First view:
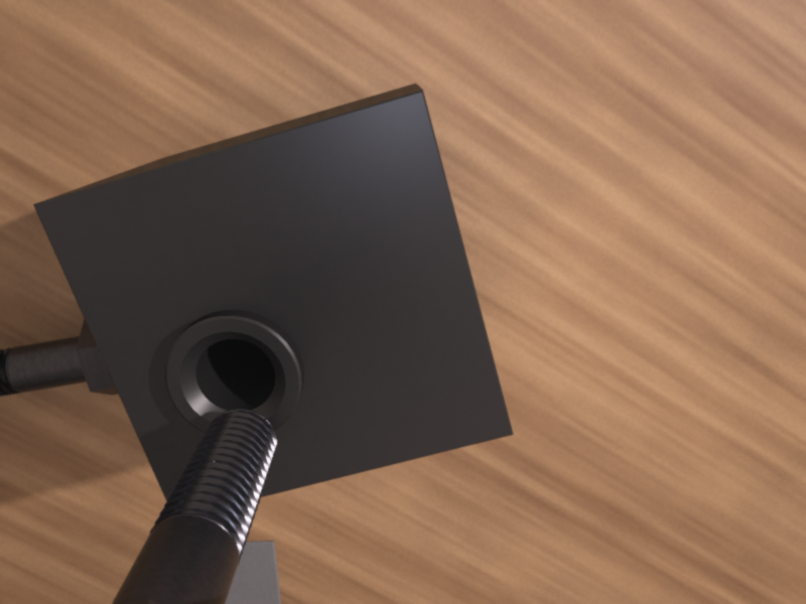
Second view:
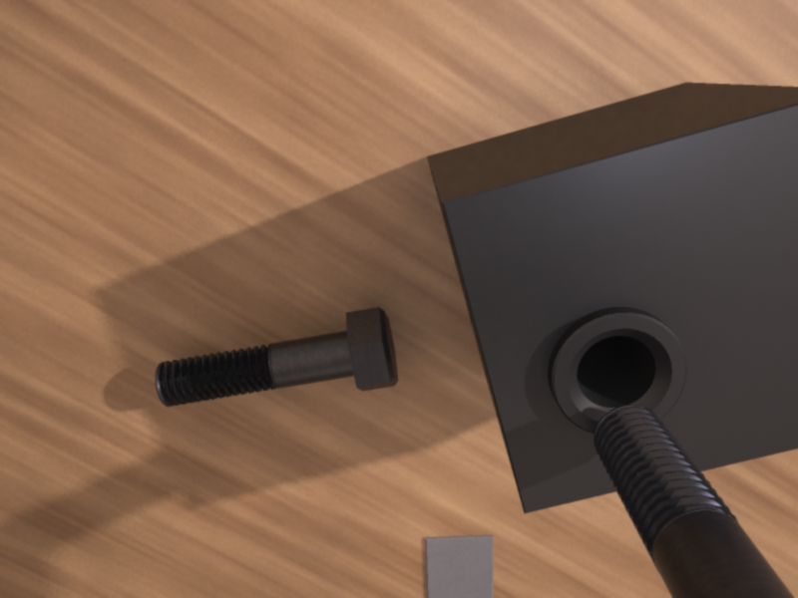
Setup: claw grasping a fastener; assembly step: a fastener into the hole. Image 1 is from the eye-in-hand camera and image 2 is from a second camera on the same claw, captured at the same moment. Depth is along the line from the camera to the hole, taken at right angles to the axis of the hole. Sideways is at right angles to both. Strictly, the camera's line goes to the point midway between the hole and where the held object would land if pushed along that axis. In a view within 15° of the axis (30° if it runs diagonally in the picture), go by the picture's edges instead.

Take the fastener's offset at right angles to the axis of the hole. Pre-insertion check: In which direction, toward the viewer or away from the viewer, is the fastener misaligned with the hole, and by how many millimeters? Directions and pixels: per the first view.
Away from the viewer, 7.5 mm

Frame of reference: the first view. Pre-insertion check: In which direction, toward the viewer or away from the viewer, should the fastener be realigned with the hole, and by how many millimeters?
Toward the viewer, 7.5 mm

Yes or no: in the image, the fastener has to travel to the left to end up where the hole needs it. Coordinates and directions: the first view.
Yes
